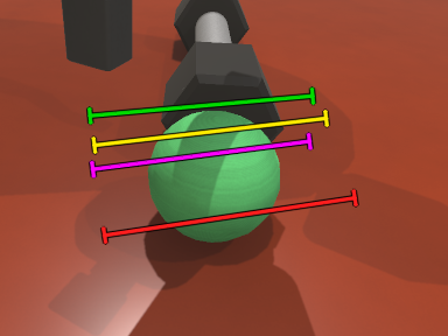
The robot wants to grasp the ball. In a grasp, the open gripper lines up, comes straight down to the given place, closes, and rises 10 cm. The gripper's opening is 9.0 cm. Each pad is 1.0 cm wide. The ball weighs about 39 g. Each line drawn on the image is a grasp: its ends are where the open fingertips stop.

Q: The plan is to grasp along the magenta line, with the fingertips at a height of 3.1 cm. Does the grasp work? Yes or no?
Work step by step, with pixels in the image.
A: Open fingertips: (92, 169) and (309, 141)
Way in: clear.
The fingers overlap it by 1.9 cm from their tips.
Width at the pads: 4.7 cm
Once gripped, the pads press on it about 15° from head-on.
Weight: about 39 g
Center of mass: (212, 175), 0.6 cm horizontally from the middle of where it's gripped
The pads can hold that.
Answer: Yes
